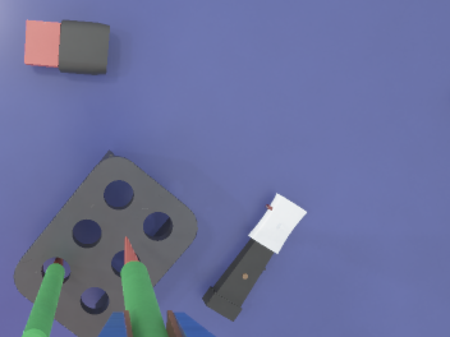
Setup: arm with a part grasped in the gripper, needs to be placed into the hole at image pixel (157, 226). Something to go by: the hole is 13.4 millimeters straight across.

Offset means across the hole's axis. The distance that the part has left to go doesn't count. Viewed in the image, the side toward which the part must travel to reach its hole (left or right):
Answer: Right

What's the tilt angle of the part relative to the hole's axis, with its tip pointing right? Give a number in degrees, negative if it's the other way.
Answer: 0

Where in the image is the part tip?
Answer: [126, 238]

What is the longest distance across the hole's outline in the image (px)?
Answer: 30

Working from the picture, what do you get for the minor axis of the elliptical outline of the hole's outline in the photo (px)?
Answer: 29

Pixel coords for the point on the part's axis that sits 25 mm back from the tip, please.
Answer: [130, 256]

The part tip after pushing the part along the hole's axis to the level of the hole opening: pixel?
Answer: [124, 228]
